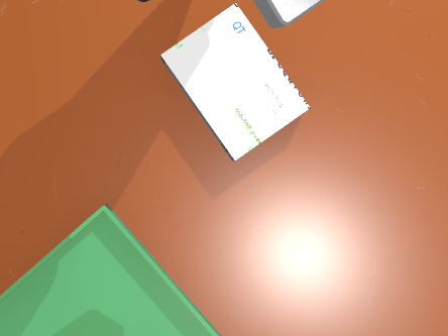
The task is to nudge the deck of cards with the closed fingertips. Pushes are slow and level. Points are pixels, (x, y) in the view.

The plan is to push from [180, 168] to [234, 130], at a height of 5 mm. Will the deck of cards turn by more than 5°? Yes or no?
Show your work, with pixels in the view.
In the view, it goes mostly right.
The center of mass is at [234, 83].
The push's line passes below the center of mass.
Pushing right, below the center of mass, turns it counterclockwise.
Answer: Yes
